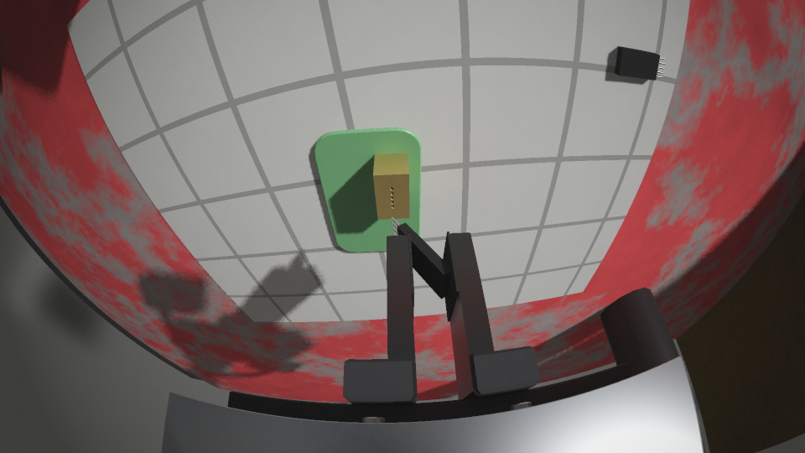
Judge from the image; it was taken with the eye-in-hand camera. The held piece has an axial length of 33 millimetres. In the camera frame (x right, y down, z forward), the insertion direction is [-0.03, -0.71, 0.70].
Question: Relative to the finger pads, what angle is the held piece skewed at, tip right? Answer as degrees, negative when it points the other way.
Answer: -32

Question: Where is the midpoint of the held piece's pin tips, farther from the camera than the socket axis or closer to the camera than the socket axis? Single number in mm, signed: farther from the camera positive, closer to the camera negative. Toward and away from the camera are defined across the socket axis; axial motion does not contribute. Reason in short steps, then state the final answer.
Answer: Tip at [392, 227], socket at [392, 198]
Gap along the axis ≈ 18.0 mm
Pushed straight in, it lands at [392, 198]
Its miss has a component of 0.0 px closer to the camera
Scale that way ≈ 1.78 px/mm
Offset = 0.0 / 1.78 = 0.0 mm
So: 0.0

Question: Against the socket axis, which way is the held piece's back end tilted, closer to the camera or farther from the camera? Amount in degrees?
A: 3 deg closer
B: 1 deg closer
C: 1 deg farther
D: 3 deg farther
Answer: A

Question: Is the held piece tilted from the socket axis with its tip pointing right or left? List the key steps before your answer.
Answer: Tip at [392, 227]
30 mm back along its center line: [441, 279]
If it were straight, that would be at [393, 294]
The difference has a component of 48.3 px right
At about 3.06 px/mm, that's 48.3 / 3.06 = 15.8 mm
Its back end leans asin(15.8 / 30) = 32° that way, so its tip points left
So: left

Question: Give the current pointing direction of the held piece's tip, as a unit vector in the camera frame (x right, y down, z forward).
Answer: [-0.55, -0.56, 0.61]

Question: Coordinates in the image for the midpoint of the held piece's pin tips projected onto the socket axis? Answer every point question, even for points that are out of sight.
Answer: [392, 227]
